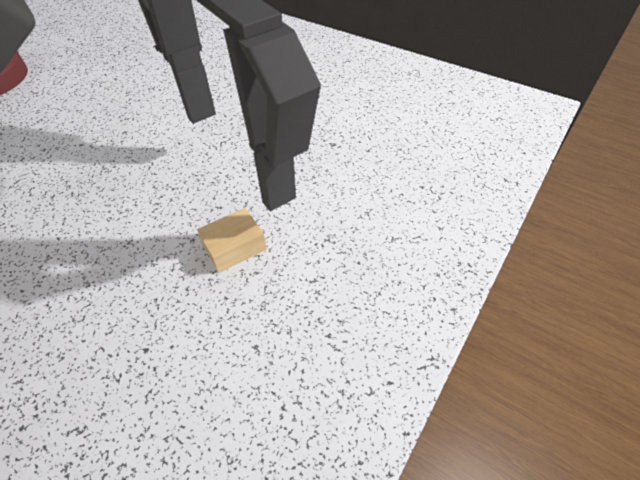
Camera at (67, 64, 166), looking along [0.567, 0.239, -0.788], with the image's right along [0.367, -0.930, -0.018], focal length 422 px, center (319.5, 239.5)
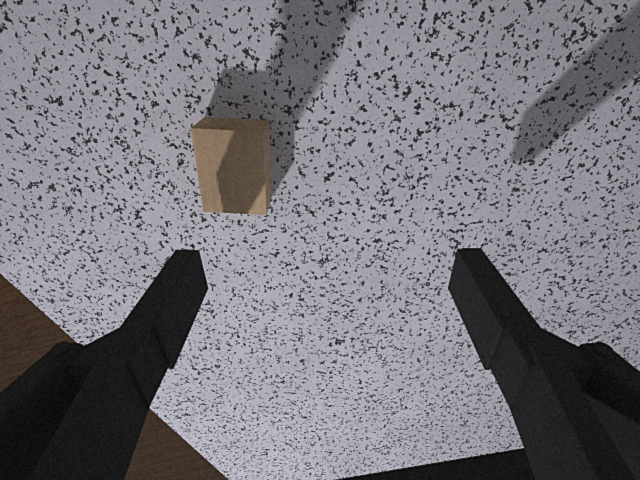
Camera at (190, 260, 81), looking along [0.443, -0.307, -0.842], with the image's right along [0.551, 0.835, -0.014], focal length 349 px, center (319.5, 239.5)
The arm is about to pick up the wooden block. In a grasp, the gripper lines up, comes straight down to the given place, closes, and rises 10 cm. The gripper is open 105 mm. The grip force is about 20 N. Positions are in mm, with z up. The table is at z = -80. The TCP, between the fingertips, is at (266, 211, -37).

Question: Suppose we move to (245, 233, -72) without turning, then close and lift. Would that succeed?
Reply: No

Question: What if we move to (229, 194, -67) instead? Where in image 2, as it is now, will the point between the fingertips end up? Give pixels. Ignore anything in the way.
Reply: (251, 192)

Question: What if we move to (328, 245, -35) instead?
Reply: (459, 329)

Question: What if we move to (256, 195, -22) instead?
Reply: (277, 293)

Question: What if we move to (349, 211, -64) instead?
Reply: (402, 335)

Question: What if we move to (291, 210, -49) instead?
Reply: (352, 289)

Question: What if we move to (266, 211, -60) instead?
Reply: (327, 240)

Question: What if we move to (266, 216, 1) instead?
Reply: (338, 333)
